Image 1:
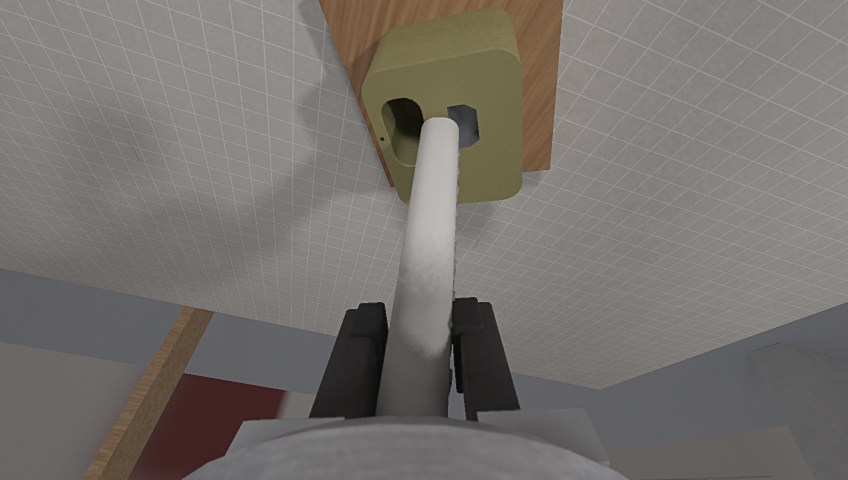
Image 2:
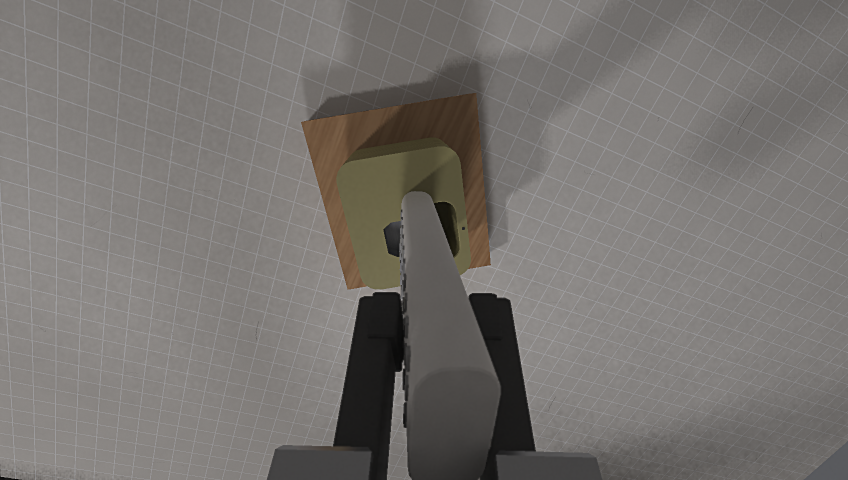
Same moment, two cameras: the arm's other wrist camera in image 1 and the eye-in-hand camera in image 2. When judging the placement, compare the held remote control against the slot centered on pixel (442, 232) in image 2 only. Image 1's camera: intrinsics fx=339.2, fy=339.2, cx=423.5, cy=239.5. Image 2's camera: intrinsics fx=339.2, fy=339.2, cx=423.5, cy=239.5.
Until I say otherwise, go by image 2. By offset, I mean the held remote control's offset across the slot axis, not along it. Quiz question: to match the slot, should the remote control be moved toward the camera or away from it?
Away from it
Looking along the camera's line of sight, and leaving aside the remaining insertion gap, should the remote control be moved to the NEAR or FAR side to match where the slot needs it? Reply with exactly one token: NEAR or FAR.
FAR
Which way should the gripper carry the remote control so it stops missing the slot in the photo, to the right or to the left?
It should carry it to the right.
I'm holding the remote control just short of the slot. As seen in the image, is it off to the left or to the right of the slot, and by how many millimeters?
To the left, 13.3 mm
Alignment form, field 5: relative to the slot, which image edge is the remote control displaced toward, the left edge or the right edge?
Left edge
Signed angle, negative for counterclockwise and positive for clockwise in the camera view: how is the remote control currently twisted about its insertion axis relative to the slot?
12°
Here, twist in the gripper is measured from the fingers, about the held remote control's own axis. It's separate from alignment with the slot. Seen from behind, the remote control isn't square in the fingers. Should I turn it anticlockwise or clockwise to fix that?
anticlockwise
